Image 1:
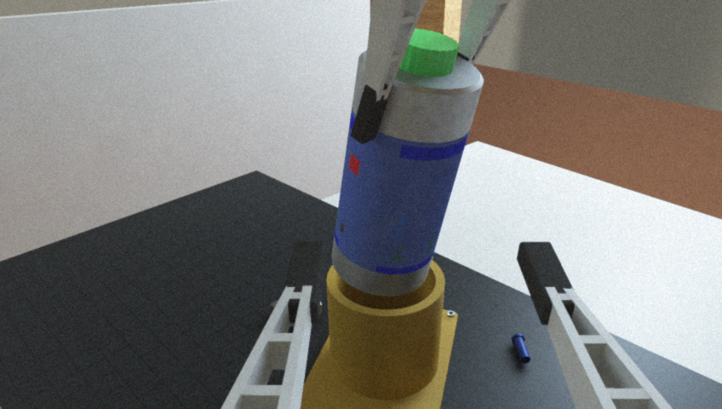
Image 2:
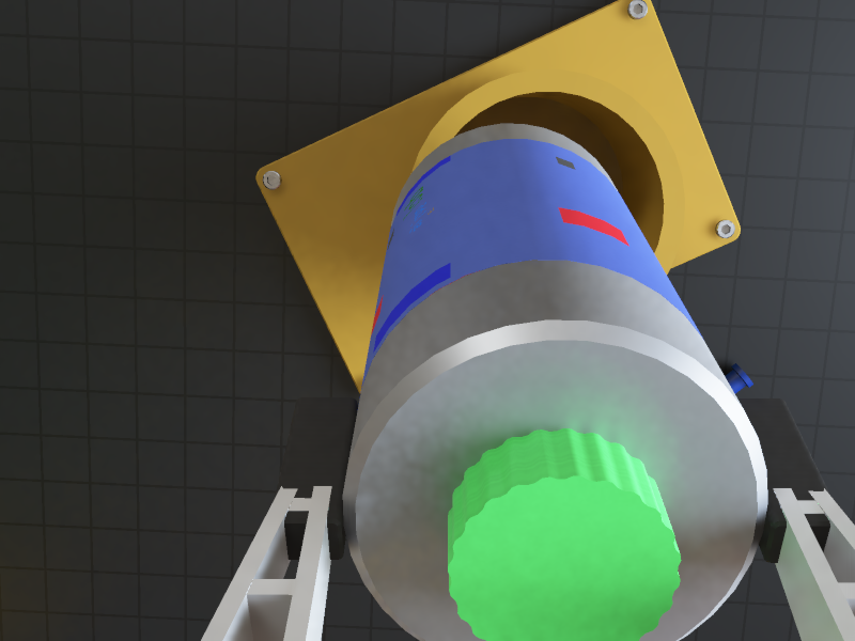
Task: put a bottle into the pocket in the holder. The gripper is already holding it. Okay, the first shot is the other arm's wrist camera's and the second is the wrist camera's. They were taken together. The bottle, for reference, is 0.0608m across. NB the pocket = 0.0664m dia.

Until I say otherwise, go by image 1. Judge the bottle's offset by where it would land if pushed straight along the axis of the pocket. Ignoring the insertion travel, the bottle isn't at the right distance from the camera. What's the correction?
Move it farther from the camera.
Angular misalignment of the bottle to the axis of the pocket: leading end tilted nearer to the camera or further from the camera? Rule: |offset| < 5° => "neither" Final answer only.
Further
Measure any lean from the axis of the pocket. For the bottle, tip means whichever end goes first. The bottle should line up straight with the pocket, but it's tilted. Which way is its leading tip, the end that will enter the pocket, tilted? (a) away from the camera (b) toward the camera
a
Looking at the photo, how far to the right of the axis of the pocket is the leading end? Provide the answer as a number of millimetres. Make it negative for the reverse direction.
-4
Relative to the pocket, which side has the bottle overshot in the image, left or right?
Left
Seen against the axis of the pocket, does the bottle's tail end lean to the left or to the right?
Right
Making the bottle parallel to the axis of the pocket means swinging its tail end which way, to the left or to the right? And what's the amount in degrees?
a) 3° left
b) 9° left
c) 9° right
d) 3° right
b
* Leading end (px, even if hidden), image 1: (379, 262)
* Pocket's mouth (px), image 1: (385, 277)
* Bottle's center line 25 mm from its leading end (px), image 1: (386, 231)
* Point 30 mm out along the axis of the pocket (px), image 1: (386, 238)
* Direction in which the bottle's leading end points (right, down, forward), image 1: [-0.14, 0.81, 0.57]
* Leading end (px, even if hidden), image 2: (506, 237)
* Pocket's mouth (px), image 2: (545, 212)
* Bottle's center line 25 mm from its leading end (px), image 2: (512, 270)
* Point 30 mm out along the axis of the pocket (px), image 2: (557, 223)
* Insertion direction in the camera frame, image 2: [0.01, -0.20, 0.98]
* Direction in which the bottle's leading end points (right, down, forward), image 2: [0.02, -0.39, 0.92]
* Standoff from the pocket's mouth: 20 mm
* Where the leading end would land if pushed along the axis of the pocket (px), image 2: (502, 229)
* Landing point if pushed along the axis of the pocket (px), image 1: (379, 288)
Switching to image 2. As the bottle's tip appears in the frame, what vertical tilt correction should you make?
Tip tilted down
